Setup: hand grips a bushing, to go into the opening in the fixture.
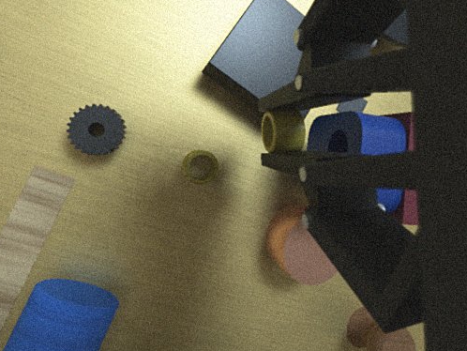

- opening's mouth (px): (337, 148)
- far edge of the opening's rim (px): (327, 147)
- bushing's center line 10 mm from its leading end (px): (277, 131)
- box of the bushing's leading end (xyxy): [288, 110, 305, 151]
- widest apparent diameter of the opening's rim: 39 px
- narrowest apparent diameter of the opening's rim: 20 px
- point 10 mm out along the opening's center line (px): (320, 146)
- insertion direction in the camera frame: [0.92, 0.13, 0.36]
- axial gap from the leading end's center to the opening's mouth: 24.9 mm
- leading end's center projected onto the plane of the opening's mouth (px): (341, 137)
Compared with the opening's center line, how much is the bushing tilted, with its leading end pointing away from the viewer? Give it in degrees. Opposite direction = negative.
0.9
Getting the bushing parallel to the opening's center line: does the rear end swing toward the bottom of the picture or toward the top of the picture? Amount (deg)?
up, 9.5°
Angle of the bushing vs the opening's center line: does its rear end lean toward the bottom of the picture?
yes
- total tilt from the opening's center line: 9.5°
